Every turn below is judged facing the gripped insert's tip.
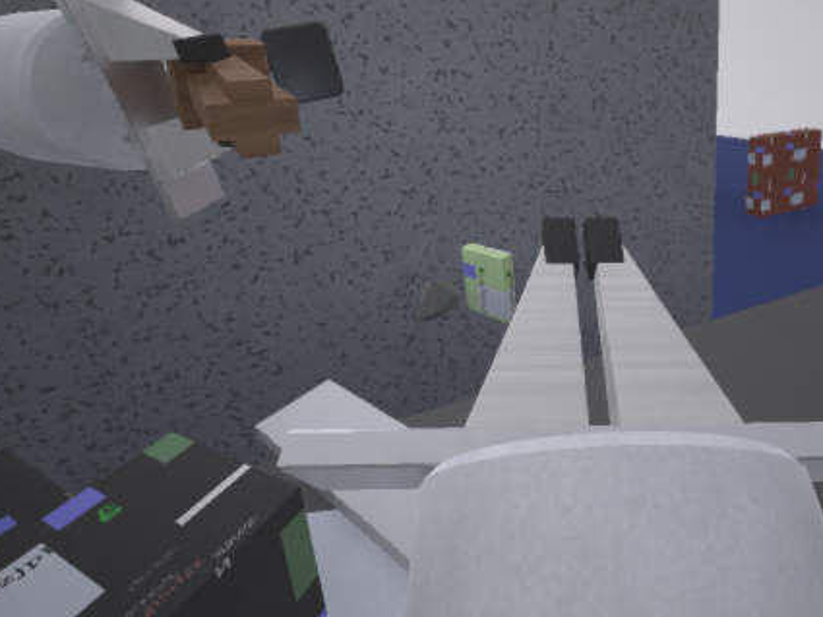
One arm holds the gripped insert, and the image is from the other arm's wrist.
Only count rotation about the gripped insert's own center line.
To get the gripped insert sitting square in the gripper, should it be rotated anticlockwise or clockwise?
anticlockwise
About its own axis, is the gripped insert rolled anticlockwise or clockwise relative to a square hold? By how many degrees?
10 degrees clockwise
